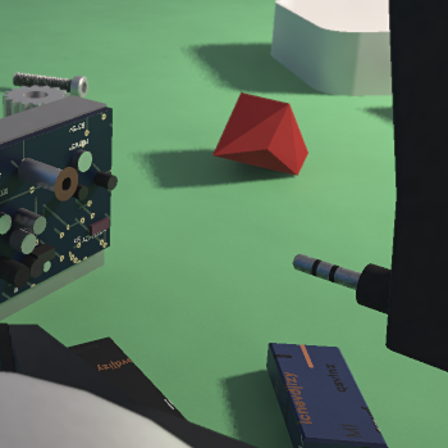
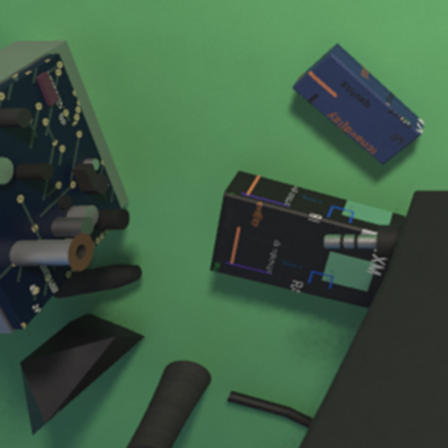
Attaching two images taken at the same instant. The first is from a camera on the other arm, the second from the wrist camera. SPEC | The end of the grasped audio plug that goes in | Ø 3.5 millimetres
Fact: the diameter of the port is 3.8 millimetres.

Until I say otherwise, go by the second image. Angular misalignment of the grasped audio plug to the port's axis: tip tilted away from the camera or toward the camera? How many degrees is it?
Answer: away, 1 degree

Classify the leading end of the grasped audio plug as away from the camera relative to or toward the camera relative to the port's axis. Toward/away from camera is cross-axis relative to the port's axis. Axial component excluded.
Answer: toward

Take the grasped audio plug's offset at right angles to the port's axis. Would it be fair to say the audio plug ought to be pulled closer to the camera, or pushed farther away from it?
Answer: pushed
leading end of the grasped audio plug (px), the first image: [295, 260]
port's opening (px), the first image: [66, 184]
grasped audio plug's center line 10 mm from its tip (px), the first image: [344, 277]
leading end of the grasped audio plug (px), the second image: [325, 241]
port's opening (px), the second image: [80, 251]
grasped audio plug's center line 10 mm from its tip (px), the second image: [364, 241]
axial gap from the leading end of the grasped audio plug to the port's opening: 61.5 mm
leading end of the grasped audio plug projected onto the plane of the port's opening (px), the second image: [76, 247]
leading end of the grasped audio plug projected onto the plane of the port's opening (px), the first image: [71, 179]

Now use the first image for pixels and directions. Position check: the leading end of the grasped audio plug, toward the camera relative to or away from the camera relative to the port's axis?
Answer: away

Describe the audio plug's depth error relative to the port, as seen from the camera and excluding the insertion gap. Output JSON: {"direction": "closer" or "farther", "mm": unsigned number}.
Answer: {"direction": "farther", "mm": 1.4}
